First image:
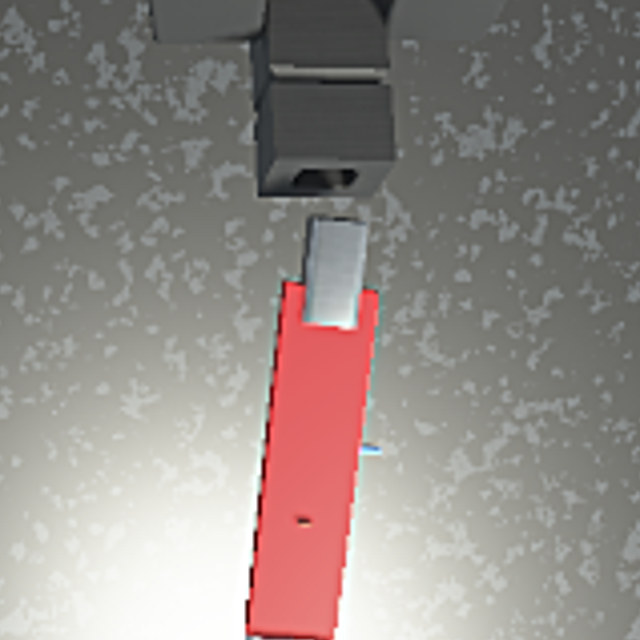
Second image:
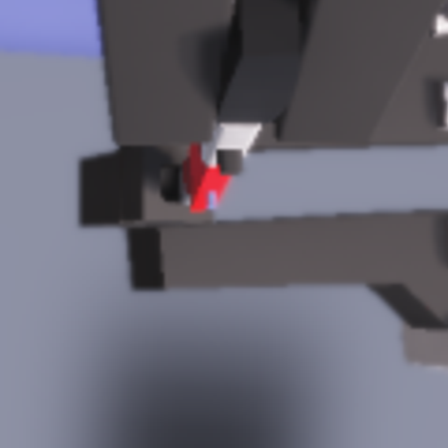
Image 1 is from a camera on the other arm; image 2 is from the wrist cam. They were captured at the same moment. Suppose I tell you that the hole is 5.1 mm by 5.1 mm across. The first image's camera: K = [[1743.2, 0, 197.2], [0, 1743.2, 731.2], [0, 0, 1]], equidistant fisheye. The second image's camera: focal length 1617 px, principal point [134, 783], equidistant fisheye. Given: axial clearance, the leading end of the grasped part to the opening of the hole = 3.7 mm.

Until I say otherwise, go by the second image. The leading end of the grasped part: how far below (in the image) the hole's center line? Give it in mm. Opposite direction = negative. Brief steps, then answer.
Tip at [198, 187], hole at [179, 183]
Gap along the axis ≈ 3.7 mm
Pushed straight in, it lands at [185, 188]
Its miss has a component of 6.5 px down in the image
Scale that way ≈ 7.69 px/mm
Offset = 6.5 / 7.69 = 0.8 mm
Answer: 0.8
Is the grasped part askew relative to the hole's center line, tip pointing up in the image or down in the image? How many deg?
down, 9°
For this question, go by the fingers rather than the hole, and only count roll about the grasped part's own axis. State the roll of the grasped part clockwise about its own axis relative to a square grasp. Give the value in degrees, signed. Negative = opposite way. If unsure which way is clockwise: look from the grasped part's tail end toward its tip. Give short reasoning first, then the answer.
Across its tip, its midline runs from [179, 187] to [216, 186]
Square in the fingers, that would run from [179, 187] to [216, 186]
So it's rolled about 0°
Answer: 0
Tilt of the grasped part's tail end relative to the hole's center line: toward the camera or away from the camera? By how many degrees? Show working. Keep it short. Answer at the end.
Tip at [198, 187]
50 mm back along its center line: [232, 102]
If it were straight, that would be at [420, 159]
The difference has a component of 157.2 px toward the camera
At about 8.82 px/mm, that's 157.2 / 8.82 = 17.8 mm
Its tail end leans asin(17.8 / 50) = 21° that way, so its tip points away from the camera
Answer: toward, 21°
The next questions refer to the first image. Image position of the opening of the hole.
[325, 179]
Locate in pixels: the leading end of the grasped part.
[338, 219]
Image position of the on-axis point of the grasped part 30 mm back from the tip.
[297, 568]
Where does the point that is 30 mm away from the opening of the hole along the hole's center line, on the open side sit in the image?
[344, 537]
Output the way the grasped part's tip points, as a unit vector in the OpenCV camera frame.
[0.10, -0.93, -0.36]
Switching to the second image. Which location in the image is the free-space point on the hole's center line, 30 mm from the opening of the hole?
[295, 166]
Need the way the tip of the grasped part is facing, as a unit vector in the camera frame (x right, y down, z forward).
[-0.03, -0.20, 0.98]
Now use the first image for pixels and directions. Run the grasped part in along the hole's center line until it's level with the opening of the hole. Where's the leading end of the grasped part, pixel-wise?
[335, 176]
